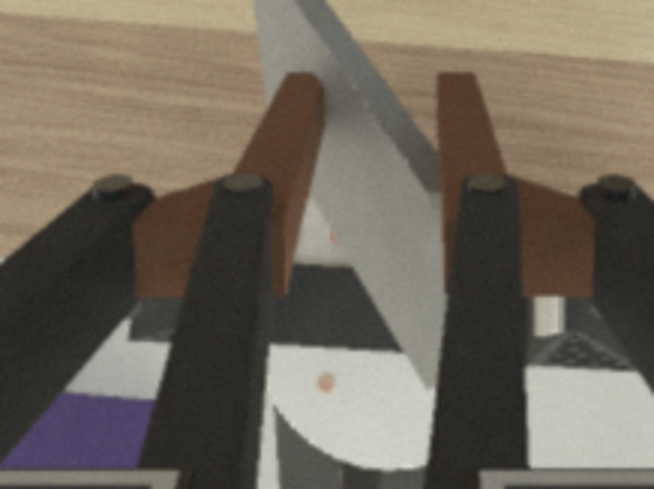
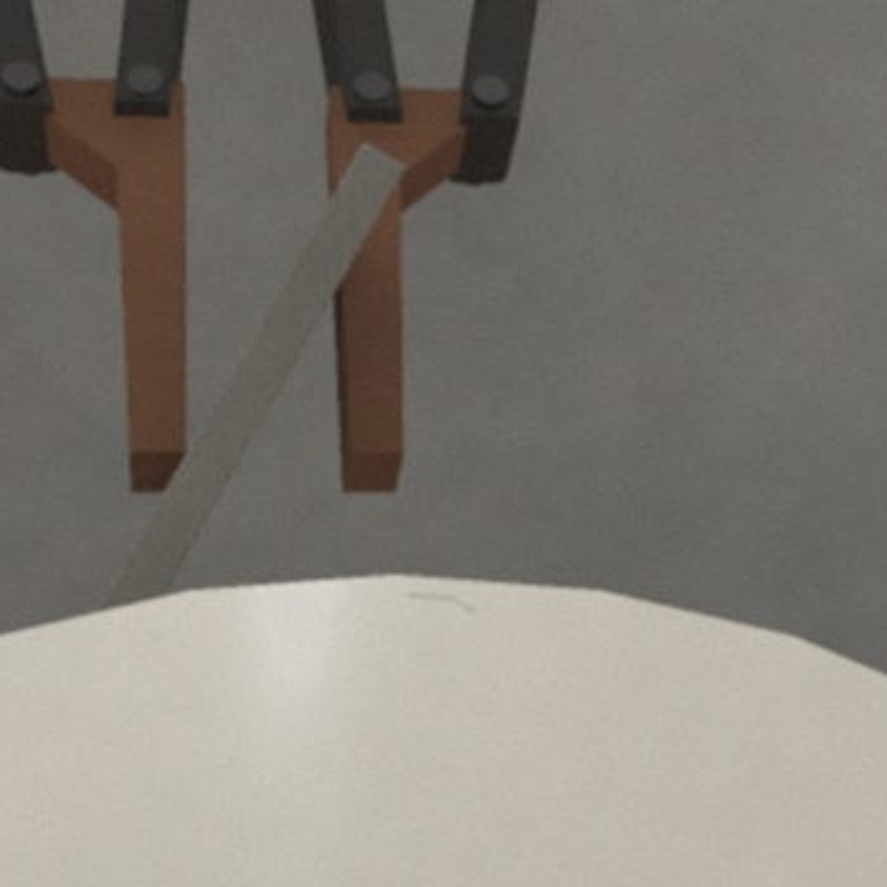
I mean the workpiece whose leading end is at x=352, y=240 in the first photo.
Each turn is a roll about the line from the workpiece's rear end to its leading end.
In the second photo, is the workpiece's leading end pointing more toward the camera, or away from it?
Toward

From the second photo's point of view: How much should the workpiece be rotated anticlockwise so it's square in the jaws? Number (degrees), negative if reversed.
+29
